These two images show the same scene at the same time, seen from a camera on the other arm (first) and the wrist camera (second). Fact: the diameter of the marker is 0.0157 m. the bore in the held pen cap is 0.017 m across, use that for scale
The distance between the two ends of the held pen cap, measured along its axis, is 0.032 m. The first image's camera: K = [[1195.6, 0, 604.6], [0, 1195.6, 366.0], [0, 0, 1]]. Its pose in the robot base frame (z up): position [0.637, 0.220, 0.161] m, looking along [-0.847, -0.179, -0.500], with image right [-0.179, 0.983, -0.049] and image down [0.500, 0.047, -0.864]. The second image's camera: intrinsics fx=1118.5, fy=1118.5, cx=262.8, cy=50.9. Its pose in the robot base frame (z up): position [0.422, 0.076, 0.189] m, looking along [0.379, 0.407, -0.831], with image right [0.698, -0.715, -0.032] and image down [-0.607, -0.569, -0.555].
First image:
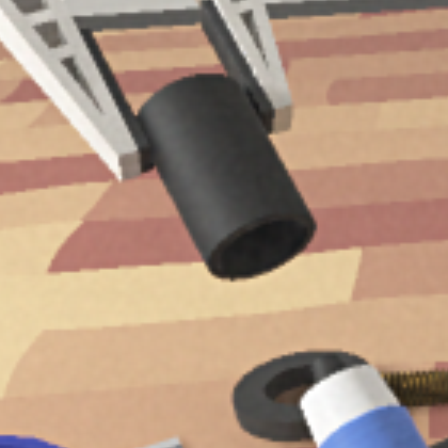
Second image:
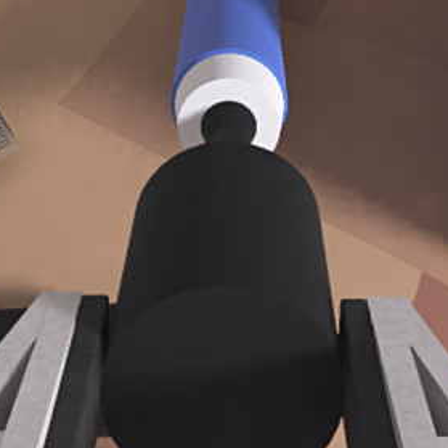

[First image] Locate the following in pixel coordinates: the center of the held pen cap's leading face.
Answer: [263, 248]
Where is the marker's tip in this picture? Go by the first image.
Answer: [324, 360]
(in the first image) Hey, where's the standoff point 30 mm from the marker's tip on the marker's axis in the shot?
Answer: [250, 223]
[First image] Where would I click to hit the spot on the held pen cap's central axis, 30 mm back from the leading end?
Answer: [194, 118]
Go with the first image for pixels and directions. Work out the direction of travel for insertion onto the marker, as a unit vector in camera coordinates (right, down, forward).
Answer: [0.50, 0.83, -0.24]
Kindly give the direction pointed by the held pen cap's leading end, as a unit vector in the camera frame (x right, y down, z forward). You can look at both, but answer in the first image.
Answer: [0.50, 0.83, -0.24]
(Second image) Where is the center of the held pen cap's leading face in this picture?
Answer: [227, 226]
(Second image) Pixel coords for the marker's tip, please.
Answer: [228, 143]
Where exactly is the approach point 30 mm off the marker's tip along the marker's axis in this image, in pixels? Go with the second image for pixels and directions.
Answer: [226, 249]
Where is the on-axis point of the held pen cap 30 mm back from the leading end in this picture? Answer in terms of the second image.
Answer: [223, 383]
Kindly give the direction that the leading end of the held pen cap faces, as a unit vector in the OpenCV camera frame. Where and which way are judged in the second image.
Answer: [-0.02, -0.30, 0.95]
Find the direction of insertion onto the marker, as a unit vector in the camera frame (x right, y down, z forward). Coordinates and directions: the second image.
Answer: [-0.02, -0.30, 0.95]
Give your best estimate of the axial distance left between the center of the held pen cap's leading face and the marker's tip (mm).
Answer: 24.5 mm
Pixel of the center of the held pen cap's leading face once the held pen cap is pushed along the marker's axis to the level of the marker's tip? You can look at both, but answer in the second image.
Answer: [229, 143]
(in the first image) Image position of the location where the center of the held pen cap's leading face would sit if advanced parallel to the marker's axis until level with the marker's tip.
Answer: [323, 360]
